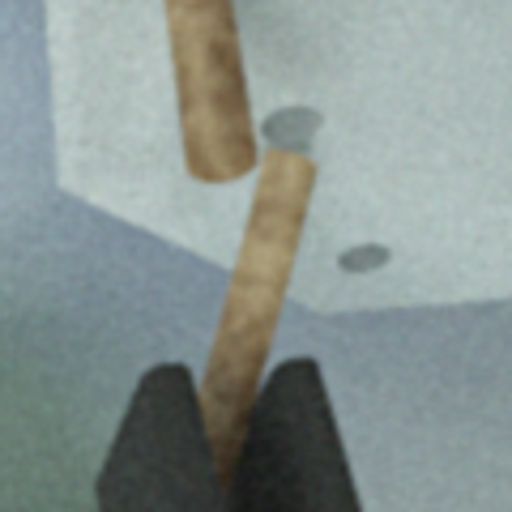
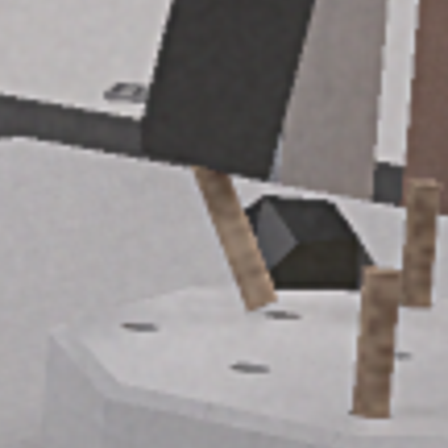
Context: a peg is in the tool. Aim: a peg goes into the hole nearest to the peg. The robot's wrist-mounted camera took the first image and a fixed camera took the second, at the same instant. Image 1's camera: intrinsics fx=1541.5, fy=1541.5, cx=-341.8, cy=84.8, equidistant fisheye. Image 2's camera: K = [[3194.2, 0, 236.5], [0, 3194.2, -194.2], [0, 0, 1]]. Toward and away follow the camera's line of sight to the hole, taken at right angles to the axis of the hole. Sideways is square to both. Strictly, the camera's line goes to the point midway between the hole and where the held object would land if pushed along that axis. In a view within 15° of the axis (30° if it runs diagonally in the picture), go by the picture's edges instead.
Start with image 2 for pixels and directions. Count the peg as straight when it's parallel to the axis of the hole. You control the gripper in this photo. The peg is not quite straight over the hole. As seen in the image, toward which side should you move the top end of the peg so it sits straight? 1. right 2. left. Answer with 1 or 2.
1

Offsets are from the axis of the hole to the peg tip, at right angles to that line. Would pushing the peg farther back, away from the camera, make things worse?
No

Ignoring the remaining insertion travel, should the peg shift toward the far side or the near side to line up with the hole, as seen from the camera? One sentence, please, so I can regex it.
It should shift toward the far side.

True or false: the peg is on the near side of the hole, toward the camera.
True

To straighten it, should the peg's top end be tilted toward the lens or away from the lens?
Toward the lens, 14 degrees.

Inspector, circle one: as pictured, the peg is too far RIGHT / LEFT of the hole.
Left
